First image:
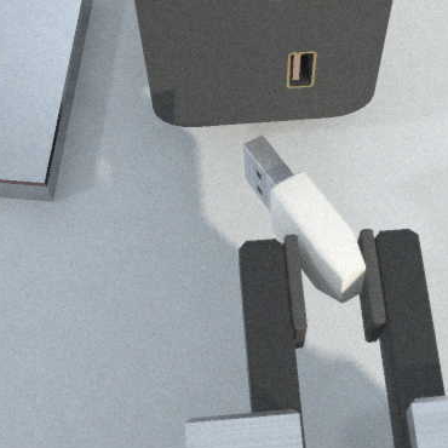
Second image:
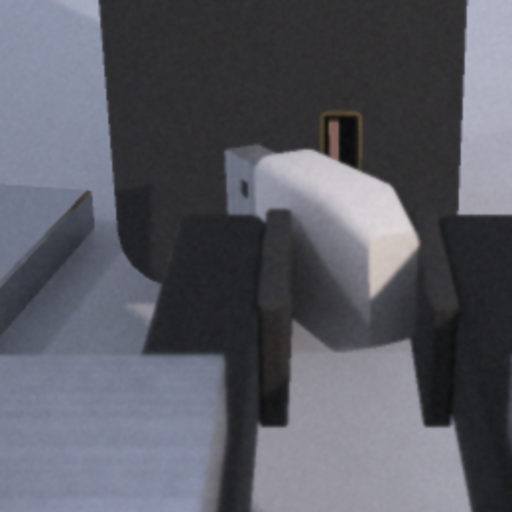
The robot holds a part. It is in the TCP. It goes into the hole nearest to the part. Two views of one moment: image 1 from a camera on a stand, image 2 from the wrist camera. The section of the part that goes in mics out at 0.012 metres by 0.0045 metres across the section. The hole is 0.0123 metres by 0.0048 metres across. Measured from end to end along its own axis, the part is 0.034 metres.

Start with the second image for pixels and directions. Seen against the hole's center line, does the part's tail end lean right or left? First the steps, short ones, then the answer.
Tip at [244, 195]
30 mm back along its center line: [373, 276]
If it were straight, that would be at [221, 331]
The difference has a component of 149.0 px right
At about 11.04 px/mm, that's 149.0 / 11.04 = 13.5 mm
Its tail end leans asin(13.5 / 30) = 27° that way, so its tip points left
So: Right
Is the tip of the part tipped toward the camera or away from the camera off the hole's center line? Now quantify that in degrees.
9 degrees away
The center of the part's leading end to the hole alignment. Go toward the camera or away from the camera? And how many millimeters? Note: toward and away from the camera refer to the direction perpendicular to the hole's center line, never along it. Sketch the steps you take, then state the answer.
The second image: tip at [244, 195], hole at [340, 156]
The first image: tip at [253, 157], hole at [301, 70]
Let g be the gap along the axis, d the offset away from the second image's camera, and s the offset to the right in the second image
s ≈ -12.0 mm
In the second image it looks 3.9 mm out along the axis: 0.37 g + 0.92 d + 0.11 s = 3.9
In the first image it looks 15.5 mm out along the axis: 0.84 g + 0.54 d + 0.09 s = 15.5
Solving: g = 21.7 mm, d = -3.1 mm
So: 3.1 mm away
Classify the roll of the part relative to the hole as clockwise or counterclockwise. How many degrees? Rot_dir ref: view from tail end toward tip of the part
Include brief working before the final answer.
Across its tip, its midline runs from [241, 146] to [246, 244]
Matched to the hole, that would run from [241, 146] to [246, 244]
So it's rolled about 0°
So: 0 degrees
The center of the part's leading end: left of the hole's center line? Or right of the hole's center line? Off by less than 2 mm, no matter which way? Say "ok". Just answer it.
Left
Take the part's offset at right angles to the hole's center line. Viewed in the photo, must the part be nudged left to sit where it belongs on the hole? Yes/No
No
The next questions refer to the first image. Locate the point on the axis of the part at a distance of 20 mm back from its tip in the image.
[310, 230]
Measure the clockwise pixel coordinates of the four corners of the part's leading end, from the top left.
[242, 144], [262, 133], [264, 169], [245, 179]
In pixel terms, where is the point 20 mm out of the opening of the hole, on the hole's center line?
[311, 154]
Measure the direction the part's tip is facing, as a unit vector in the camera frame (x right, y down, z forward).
[-0.54, -0.70, 0.47]
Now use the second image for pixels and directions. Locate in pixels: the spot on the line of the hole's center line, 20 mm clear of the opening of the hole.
[344, 218]
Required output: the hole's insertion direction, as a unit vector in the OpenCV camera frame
[0.00, -0.34, 0.94]
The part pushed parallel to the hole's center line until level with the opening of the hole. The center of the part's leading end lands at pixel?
[255, 131]
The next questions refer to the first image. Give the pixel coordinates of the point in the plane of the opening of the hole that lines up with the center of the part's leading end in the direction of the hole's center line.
[244, 63]
